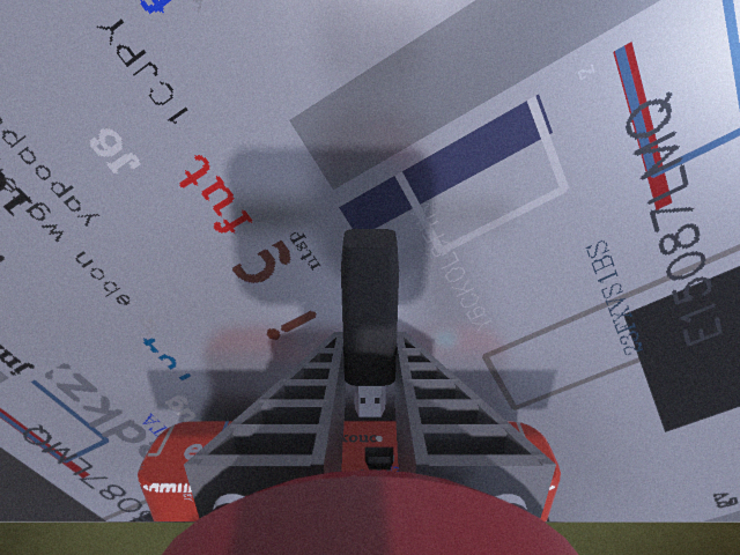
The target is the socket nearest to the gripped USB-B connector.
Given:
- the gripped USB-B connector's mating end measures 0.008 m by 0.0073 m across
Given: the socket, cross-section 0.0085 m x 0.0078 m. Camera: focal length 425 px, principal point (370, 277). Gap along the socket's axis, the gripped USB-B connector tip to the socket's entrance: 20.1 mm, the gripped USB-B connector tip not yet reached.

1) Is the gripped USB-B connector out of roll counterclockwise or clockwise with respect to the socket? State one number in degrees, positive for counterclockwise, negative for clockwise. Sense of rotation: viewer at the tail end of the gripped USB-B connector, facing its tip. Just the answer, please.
0.0
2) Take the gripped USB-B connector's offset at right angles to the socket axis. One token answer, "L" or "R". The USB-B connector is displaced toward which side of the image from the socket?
L
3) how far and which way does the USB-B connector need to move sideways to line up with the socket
3 mm right
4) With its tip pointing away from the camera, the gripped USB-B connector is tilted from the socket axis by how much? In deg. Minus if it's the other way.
-1.3
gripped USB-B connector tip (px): (369, 407)
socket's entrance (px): (379, 458)
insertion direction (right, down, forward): [0.00, 0.88, 0.47]
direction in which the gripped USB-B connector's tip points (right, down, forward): [0.00, 0.89, 0.45]
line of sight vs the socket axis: 38.8°
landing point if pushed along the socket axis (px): (369, 458)
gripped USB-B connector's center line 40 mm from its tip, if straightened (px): (370, 273)
